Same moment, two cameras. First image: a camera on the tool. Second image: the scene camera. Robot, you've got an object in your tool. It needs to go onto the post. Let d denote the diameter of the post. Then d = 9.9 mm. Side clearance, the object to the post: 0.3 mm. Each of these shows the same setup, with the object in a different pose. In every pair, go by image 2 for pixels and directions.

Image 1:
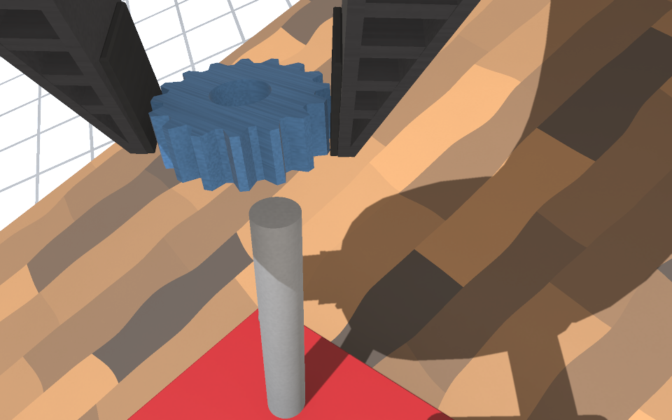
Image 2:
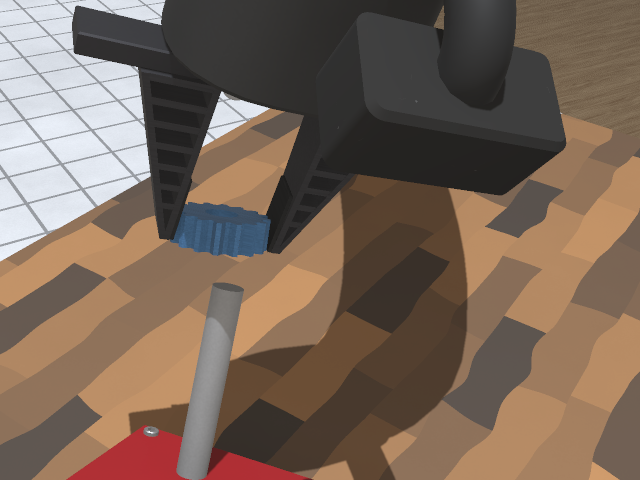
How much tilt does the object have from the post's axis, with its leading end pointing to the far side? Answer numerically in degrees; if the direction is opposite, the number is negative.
2
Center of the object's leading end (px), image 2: (217, 243)
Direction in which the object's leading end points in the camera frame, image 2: [-0.15, 0.97, 0.21]

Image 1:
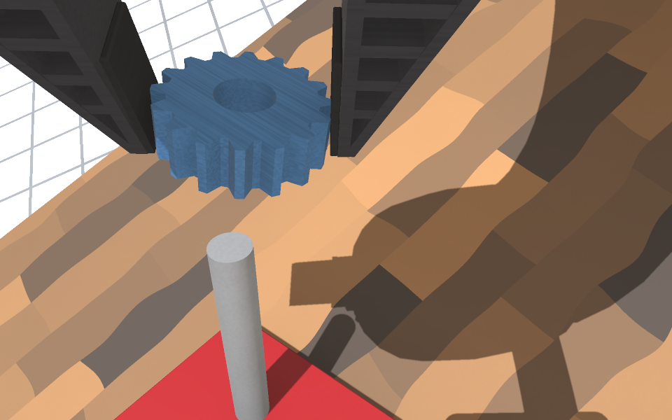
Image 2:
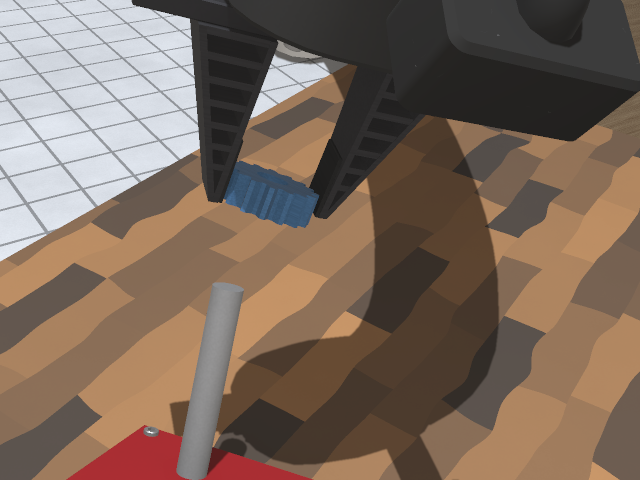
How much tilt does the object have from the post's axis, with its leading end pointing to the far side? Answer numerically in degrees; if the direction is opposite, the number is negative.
4
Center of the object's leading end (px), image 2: (261, 207)
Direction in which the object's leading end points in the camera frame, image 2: [-0.36, 0.91, 0.22]

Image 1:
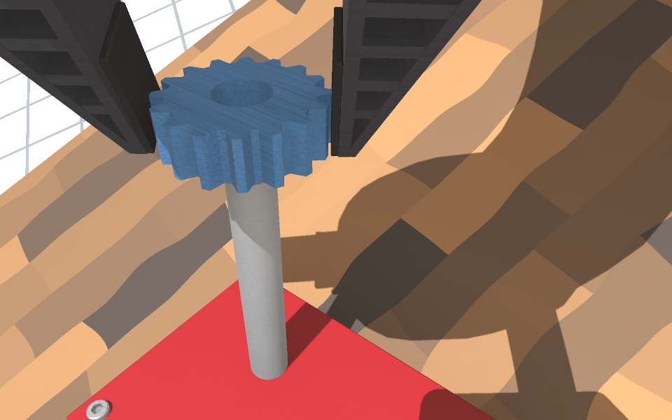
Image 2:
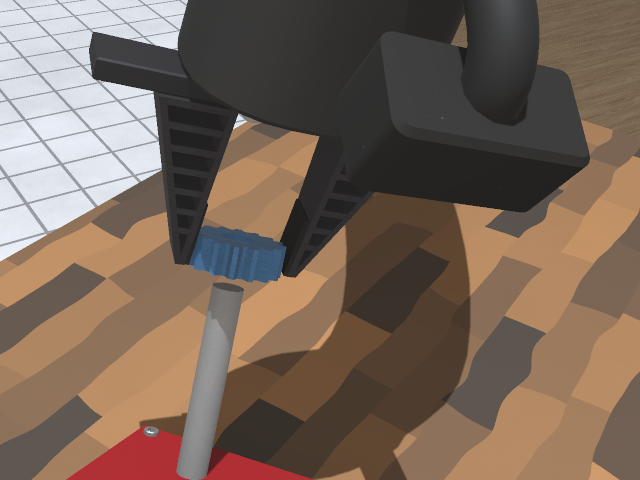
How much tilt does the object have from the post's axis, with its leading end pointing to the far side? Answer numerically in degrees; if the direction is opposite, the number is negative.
0
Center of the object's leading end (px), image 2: (232, 268)
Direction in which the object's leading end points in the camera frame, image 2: [-0.21, 0.96, 0.16]

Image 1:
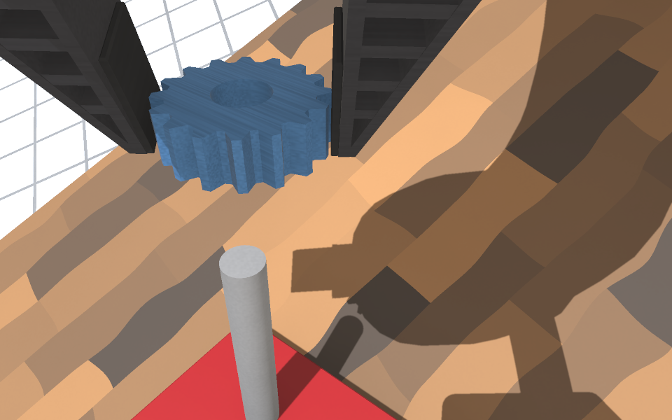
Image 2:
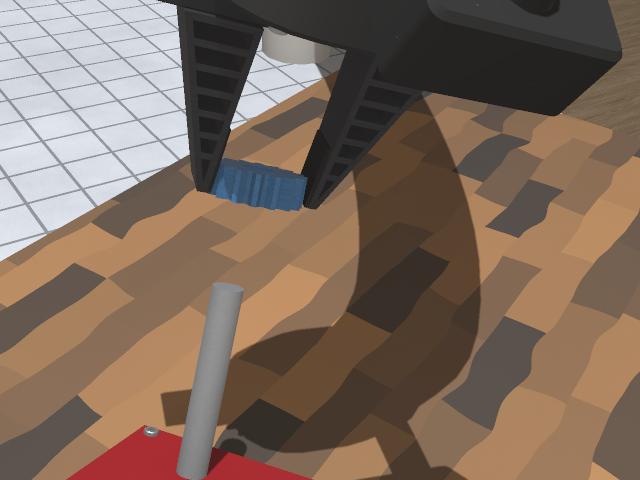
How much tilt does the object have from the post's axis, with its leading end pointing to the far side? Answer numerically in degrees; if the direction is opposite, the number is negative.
1
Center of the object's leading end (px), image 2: (253, 199)
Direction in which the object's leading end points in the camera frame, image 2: [-0.20, 0.96, 0.18]
